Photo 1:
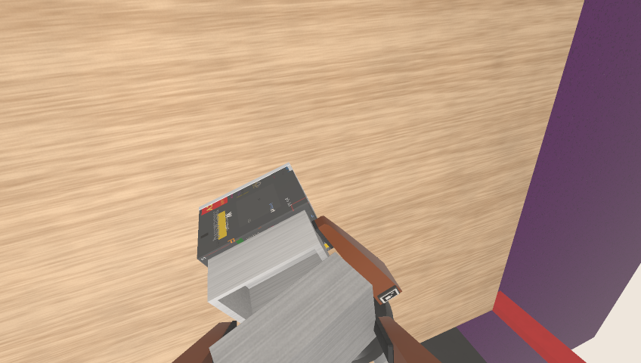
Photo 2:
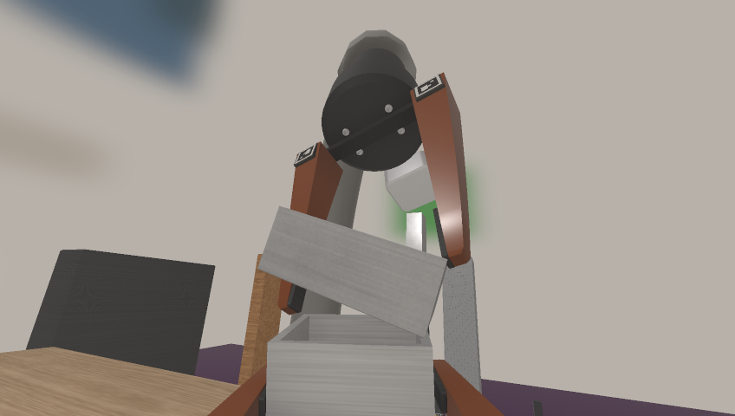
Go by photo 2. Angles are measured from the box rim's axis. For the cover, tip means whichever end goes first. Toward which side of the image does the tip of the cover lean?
Left
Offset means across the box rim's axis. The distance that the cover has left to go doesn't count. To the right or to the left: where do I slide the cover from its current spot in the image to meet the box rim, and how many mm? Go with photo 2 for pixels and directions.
To the right, 0.6 mm
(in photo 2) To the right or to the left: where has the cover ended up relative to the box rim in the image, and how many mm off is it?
To the left, 0.6 mm
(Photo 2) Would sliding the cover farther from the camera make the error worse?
No
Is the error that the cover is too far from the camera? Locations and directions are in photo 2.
No
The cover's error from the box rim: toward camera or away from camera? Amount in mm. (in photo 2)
Toward camera, 3.6 mm.
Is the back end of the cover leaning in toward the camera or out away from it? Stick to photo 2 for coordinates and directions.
toward
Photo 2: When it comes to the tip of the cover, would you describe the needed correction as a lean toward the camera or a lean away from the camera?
Toward
